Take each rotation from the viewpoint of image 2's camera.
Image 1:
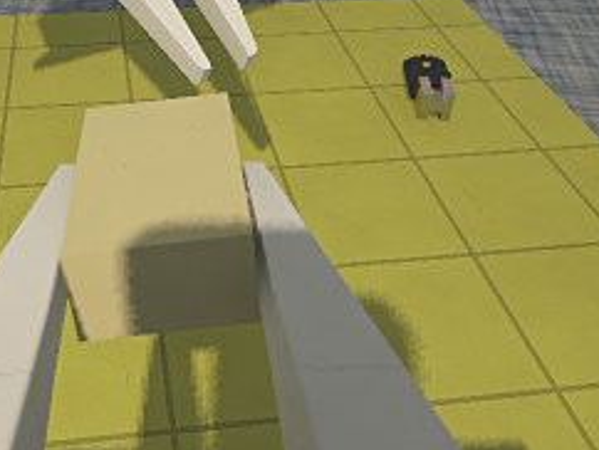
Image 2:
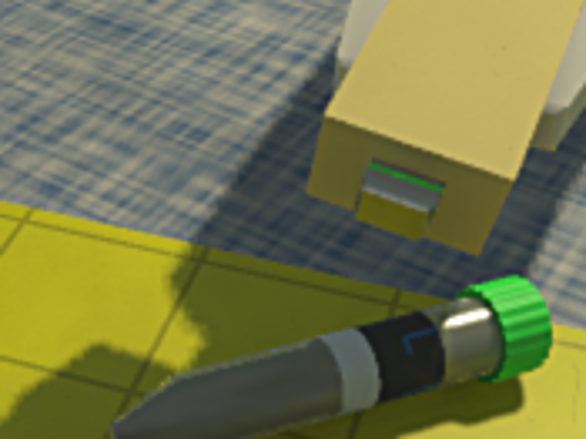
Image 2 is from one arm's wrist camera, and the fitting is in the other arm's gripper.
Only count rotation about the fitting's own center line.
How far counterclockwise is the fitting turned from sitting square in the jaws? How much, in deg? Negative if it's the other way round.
-7
